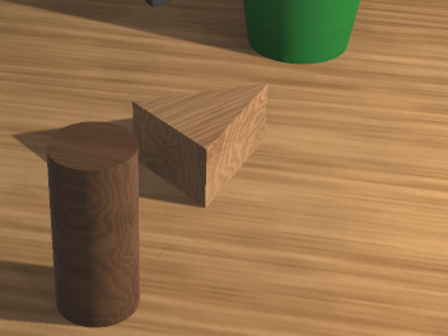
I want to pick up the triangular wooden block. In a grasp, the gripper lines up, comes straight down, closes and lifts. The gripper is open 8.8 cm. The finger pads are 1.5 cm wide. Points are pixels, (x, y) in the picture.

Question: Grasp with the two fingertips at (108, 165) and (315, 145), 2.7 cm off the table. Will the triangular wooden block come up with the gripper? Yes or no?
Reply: No
